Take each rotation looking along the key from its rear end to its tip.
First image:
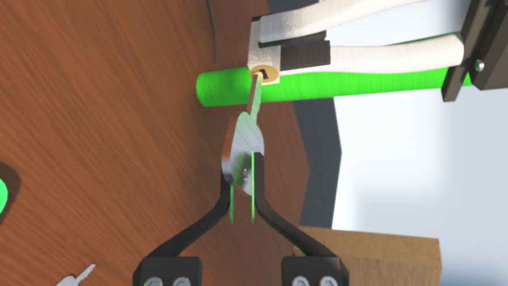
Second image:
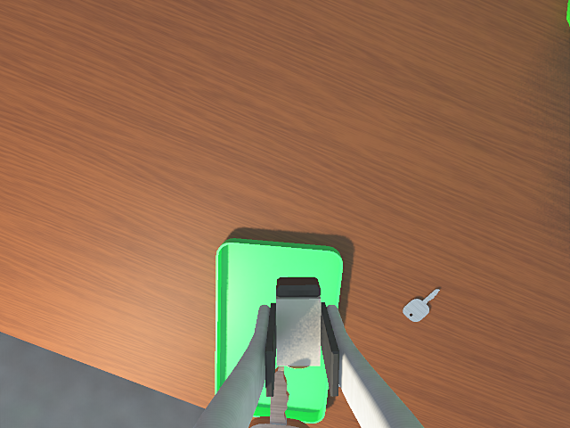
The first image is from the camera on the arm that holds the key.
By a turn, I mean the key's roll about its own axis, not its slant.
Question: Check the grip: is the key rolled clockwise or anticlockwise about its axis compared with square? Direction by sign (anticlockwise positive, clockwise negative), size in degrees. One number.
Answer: +22
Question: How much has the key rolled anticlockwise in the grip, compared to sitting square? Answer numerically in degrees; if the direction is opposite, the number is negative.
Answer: +22
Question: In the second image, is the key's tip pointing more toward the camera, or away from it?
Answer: toward
